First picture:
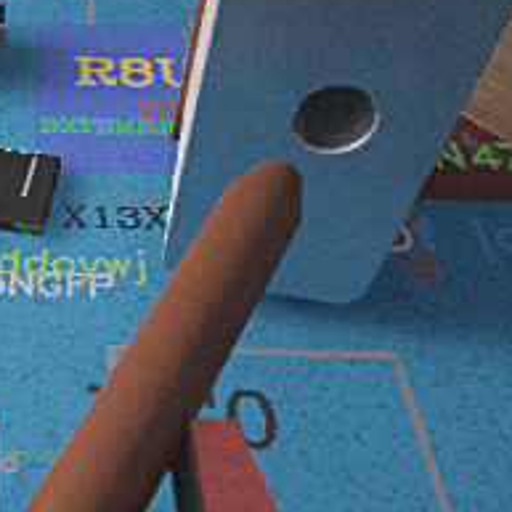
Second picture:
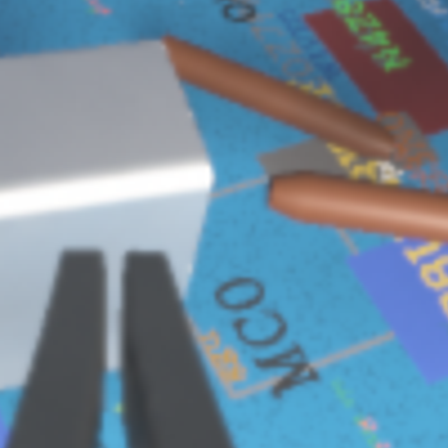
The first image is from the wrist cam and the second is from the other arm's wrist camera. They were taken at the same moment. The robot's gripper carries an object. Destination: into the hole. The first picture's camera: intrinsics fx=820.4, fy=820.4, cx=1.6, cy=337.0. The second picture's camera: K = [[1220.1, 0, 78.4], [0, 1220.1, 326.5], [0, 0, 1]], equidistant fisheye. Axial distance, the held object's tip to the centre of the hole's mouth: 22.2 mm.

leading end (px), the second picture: (269, 191)
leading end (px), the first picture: (279, 179)
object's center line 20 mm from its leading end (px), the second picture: (351, 203)
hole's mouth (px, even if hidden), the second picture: (164, 180)
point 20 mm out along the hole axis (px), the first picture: (336, 196)
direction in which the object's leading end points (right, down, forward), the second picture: [-0.99, -0.13, -0.04]

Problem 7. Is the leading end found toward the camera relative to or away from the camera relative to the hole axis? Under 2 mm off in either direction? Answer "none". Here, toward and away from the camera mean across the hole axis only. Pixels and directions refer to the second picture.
toward

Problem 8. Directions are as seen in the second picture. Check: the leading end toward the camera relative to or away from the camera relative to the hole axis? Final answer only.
toward

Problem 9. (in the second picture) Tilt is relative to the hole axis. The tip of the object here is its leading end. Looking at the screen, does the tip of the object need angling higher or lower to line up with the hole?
Lower

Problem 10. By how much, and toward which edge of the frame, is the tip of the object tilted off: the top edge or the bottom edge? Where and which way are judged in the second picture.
16° toward the top edge
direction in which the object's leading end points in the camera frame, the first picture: [0.52, -0.70, 0.49]
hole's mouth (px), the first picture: (334, 120)
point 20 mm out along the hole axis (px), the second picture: (244, 170)
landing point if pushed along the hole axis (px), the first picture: (282, 96)
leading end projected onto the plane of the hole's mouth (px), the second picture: (178, 203)

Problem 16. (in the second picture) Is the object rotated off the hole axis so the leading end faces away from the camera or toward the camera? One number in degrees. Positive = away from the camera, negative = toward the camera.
+10

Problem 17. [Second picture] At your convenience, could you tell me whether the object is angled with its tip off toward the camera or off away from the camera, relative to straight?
Away
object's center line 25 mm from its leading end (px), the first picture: (217, 285)
